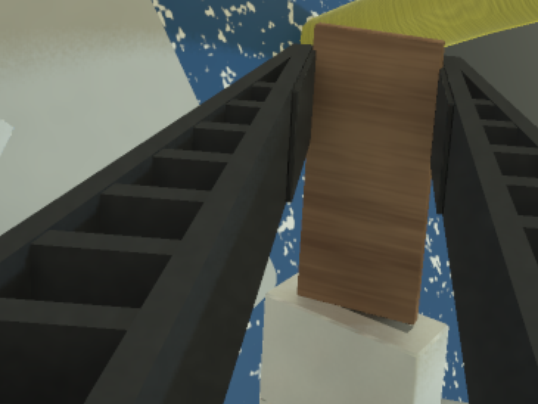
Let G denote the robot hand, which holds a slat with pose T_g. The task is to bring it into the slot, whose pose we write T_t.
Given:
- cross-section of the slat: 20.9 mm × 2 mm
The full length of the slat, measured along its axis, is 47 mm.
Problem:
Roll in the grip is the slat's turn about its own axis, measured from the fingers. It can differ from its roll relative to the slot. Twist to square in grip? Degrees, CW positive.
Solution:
-18°
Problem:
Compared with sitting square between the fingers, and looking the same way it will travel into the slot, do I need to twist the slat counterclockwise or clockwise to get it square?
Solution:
counterclockwise
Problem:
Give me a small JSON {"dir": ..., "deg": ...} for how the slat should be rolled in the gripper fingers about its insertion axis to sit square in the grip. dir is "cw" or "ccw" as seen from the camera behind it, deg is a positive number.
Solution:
{"dir": "ccw", "deg": 18}
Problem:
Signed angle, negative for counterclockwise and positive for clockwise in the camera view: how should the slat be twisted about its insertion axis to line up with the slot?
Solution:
12°
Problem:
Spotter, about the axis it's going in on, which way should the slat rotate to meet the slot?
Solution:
Clockwise
